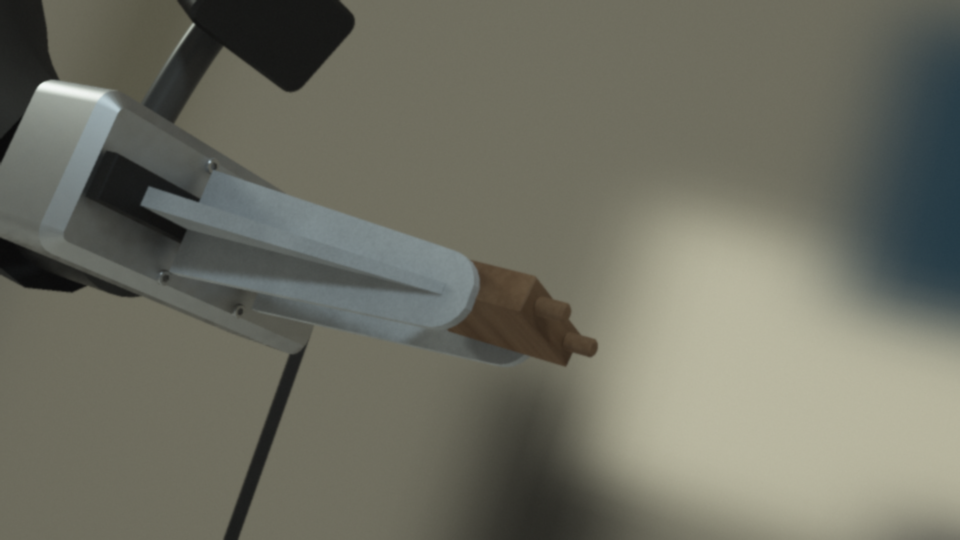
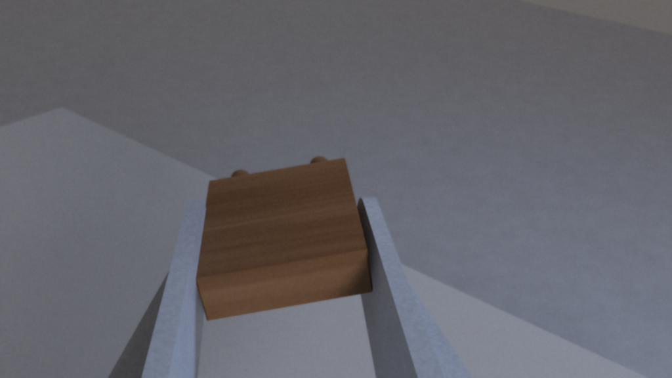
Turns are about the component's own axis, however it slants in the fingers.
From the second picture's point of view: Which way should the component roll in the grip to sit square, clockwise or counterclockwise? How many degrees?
10° clockwise
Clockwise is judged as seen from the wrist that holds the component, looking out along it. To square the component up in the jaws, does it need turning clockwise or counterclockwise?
Clockwise
